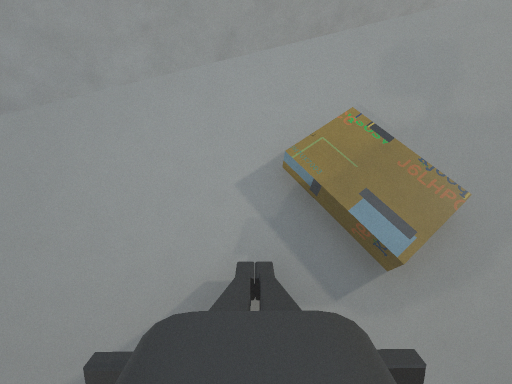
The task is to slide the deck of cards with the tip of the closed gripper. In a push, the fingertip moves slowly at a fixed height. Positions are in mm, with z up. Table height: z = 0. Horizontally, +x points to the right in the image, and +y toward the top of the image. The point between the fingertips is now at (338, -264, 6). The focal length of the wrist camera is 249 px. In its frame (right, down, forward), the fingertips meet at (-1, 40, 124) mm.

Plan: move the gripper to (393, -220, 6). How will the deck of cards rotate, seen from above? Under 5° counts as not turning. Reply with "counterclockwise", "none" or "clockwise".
none
